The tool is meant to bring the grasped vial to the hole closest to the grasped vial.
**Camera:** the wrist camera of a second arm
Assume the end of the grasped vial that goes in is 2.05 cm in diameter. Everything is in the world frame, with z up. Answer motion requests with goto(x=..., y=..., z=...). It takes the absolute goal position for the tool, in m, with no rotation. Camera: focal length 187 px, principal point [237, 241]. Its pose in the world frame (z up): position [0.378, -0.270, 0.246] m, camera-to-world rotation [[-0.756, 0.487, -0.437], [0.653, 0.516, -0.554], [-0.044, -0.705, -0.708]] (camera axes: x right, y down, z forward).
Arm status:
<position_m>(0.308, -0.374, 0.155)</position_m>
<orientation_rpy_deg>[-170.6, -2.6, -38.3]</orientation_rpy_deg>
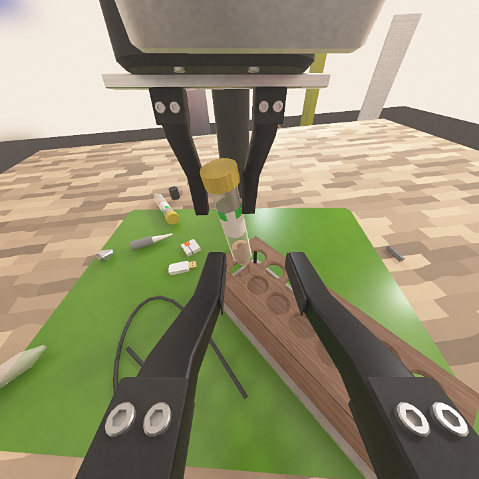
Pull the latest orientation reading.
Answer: [-170.6, -2.6, -38.3]
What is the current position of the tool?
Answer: (0.308, -0.374, 0.155)
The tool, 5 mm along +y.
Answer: goto(x=0.308, y=-0.369, z=0.155)
